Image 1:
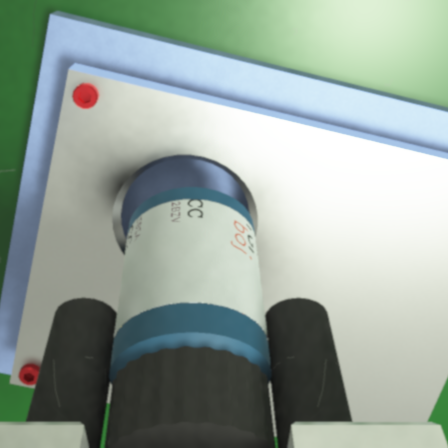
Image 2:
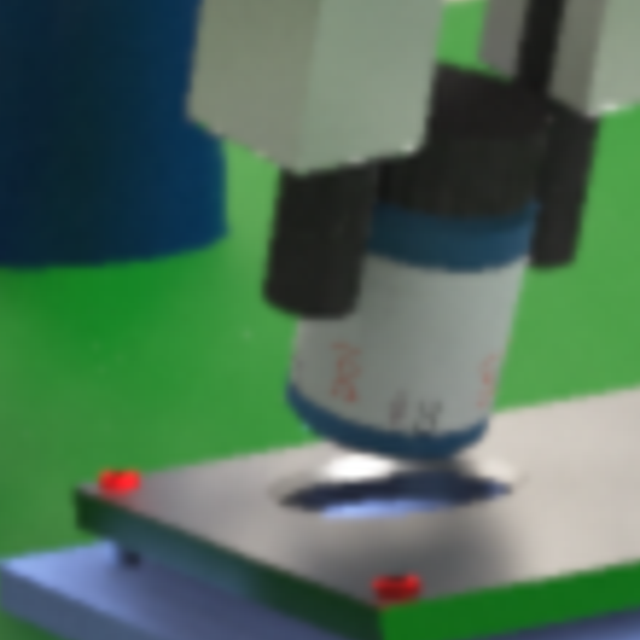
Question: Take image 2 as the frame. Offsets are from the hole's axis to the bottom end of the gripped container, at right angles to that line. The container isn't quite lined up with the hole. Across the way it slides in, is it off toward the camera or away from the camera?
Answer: away
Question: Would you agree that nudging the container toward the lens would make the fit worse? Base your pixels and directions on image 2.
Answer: No
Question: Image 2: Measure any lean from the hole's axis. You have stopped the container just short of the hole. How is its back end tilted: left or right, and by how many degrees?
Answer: Right, 13°
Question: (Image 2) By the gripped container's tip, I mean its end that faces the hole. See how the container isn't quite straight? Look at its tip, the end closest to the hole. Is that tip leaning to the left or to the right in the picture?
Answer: Left
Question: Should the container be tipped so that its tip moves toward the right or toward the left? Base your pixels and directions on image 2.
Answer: Its tip should move toward the right.
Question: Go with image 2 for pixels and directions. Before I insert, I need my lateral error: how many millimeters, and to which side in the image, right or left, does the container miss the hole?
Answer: 1 mm, left
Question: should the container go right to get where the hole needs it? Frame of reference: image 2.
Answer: yes
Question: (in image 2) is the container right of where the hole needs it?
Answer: no
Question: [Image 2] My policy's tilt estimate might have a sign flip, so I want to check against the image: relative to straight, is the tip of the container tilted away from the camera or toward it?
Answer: The tip is tilted away from the camera.
